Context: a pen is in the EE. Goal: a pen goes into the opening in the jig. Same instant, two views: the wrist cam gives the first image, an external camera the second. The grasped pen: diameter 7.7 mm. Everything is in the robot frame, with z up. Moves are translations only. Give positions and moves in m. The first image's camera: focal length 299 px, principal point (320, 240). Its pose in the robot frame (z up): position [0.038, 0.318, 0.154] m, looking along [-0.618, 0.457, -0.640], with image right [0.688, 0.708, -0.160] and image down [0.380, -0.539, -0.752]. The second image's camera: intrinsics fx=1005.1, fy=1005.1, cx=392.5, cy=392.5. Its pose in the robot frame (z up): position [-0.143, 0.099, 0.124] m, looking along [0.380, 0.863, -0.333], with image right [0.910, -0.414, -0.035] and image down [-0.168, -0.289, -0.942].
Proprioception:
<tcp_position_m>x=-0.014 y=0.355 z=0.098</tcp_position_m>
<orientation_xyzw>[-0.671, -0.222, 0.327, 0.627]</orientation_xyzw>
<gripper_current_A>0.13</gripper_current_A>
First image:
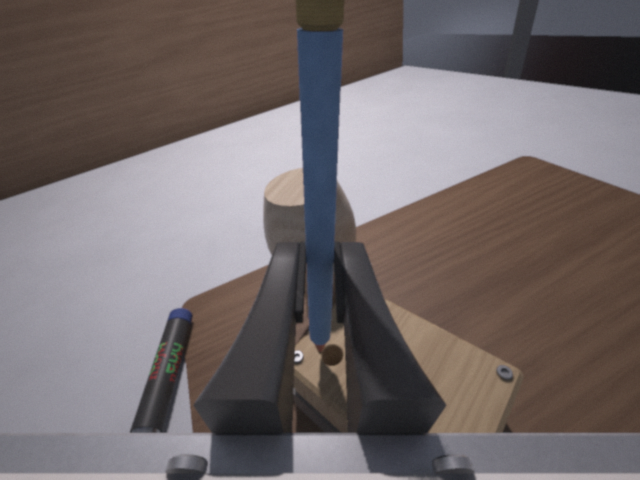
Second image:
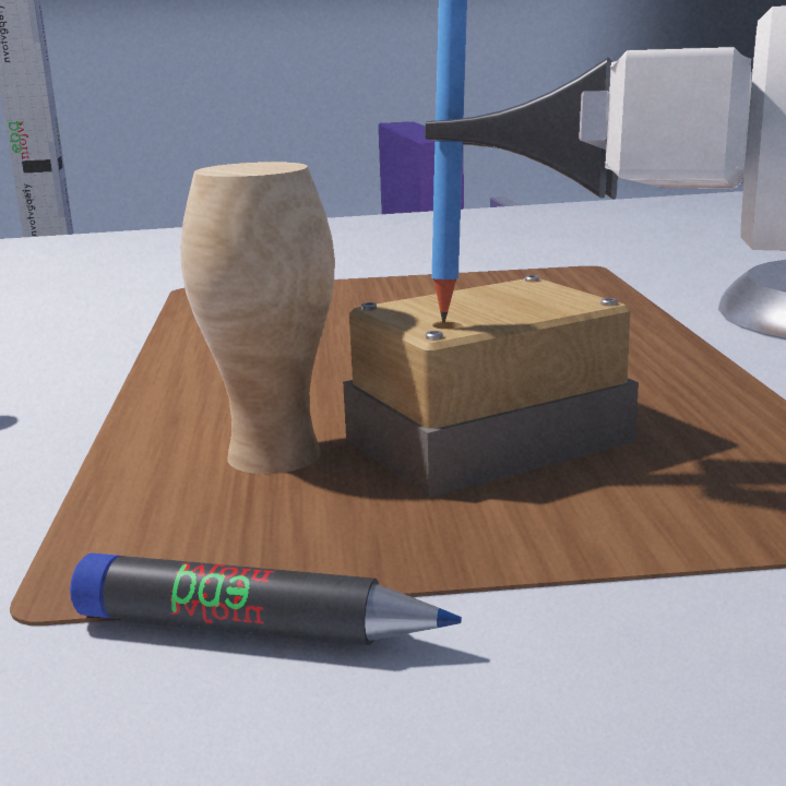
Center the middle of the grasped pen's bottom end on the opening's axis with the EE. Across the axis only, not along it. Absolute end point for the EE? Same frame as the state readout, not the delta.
x=-0.011 y=0.358 z=0.098
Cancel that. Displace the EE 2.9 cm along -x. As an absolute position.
x=-0.043 y=0.355 z=0.098
